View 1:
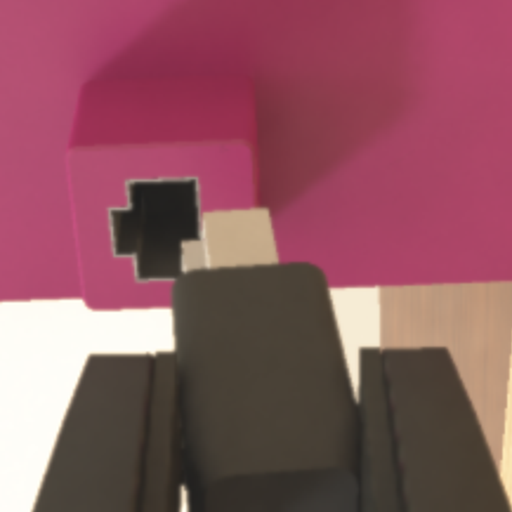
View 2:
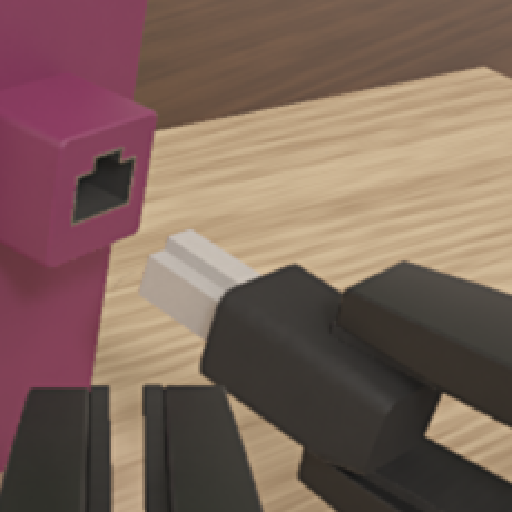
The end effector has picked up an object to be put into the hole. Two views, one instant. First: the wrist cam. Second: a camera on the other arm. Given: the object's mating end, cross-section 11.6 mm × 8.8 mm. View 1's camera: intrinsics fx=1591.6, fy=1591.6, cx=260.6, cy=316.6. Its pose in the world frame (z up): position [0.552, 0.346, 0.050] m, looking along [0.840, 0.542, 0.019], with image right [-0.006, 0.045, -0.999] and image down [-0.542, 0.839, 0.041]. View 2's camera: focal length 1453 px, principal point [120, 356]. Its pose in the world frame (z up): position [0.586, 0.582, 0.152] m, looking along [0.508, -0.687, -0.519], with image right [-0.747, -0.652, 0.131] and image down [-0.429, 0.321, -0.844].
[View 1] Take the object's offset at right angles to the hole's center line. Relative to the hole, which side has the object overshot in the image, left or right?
Right

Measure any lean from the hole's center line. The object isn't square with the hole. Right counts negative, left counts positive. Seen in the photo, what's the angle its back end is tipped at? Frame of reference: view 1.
-5.5°

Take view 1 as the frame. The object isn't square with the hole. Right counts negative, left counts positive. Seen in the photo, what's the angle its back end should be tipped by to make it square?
5.5°

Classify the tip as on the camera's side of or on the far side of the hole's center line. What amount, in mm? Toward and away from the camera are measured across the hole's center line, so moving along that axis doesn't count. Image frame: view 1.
Camera's side, 3.8 mm

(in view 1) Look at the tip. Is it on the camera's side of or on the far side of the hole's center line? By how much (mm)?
Camera's side, 3.8 mm

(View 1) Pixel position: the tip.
[236, 257]

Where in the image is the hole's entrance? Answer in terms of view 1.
[166, 230]

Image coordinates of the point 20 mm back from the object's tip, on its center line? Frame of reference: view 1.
[255, 373]

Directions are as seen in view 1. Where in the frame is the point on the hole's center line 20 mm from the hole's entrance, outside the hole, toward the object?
[157, 330]

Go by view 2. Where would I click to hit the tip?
[169, 264]

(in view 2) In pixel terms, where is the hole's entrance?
[103, 190]

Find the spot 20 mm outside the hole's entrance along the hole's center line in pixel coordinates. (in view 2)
[211, 244]

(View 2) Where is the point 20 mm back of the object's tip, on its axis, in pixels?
[273, 335]

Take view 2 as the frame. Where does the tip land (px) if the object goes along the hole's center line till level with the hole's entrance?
[110, 233]

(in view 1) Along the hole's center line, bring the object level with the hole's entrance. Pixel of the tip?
[237, 203]
